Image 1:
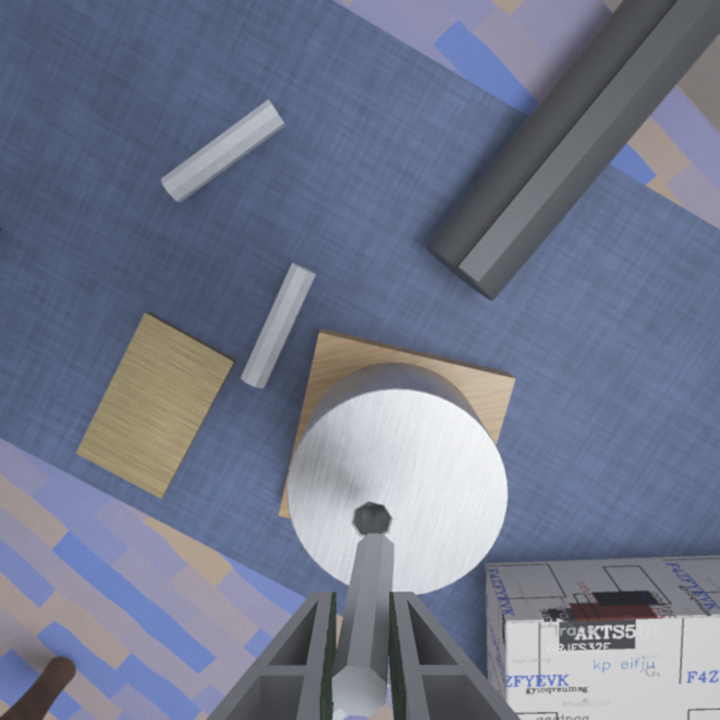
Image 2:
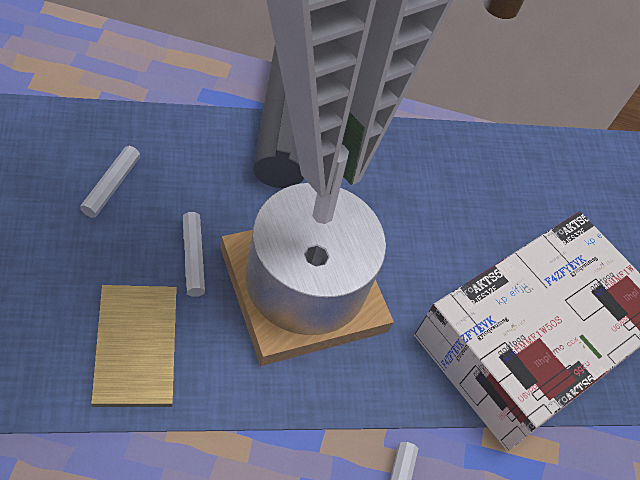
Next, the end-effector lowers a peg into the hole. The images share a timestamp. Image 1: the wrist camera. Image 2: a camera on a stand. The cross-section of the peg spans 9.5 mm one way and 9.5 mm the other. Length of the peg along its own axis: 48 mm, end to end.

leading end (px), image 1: (376, 550)
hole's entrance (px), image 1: (371, 520)
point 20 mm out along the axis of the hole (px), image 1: (370, 554)
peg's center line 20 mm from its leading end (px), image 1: (370, 596)
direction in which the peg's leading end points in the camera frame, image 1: [0.09, -0.17, 0.98]
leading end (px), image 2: (322, 214)
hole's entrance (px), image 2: (316, 255)
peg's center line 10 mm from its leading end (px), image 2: (325, 203)
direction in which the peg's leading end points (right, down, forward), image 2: [-0.12, 0.51, 0.85]
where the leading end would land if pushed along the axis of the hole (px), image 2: (313, 245)
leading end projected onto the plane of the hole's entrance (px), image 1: (376, 504)
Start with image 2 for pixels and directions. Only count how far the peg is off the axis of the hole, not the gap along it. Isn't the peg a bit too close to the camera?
No
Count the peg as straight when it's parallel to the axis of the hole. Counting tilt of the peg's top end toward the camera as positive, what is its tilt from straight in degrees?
2°
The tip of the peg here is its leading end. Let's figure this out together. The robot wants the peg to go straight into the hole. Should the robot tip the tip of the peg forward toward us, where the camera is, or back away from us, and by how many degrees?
Forward toward us, 2 degrees.
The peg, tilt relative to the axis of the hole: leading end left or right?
right
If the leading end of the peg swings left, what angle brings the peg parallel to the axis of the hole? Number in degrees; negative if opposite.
3
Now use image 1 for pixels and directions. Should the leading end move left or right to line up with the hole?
left
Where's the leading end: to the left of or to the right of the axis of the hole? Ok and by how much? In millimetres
1 mm right
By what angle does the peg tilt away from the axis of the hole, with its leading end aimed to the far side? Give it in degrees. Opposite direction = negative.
1
